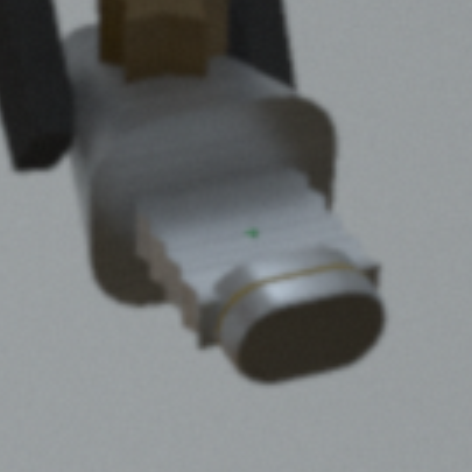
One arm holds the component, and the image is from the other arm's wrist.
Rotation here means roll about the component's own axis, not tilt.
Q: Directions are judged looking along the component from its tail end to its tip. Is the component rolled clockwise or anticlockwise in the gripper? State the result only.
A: clockwise

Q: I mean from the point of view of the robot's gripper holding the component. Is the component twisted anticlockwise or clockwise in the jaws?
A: clockwise

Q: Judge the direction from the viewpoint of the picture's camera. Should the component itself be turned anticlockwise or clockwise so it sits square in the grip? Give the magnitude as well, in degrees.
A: 9 degrees clockwise

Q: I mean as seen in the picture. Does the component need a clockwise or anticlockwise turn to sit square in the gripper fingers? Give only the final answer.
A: clockwise
